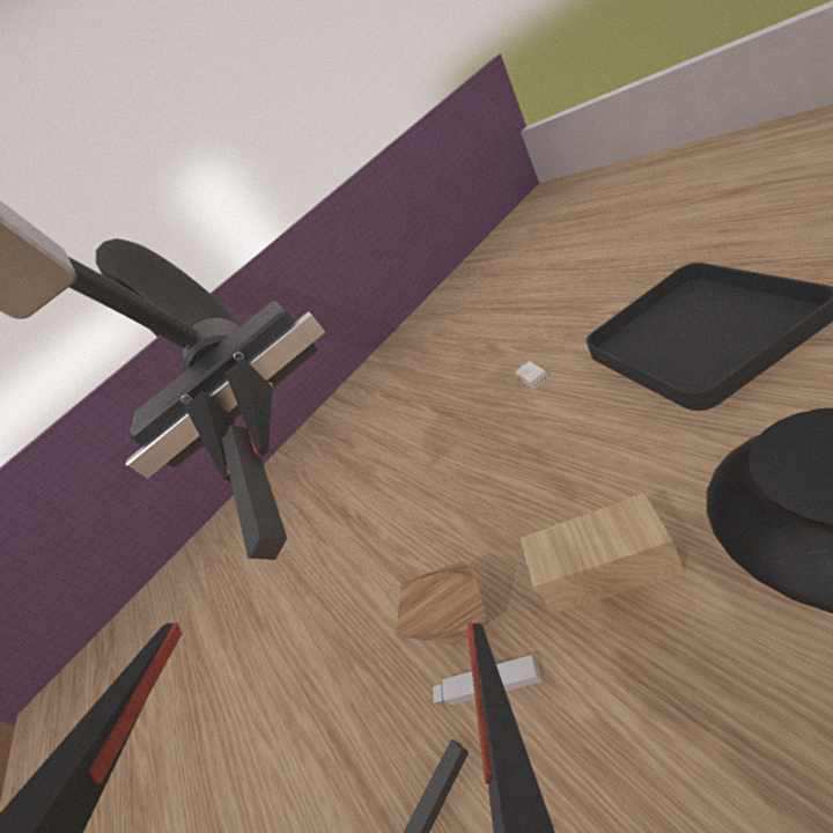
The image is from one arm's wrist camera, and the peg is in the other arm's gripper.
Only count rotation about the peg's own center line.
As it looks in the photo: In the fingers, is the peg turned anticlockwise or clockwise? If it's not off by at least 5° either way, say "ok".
anticlockwise
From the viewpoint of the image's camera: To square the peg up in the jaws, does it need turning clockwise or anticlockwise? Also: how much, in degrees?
clockwise, 26°
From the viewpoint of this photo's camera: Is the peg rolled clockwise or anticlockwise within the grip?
anticlockwise
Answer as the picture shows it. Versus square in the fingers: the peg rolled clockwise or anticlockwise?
anticlockwise
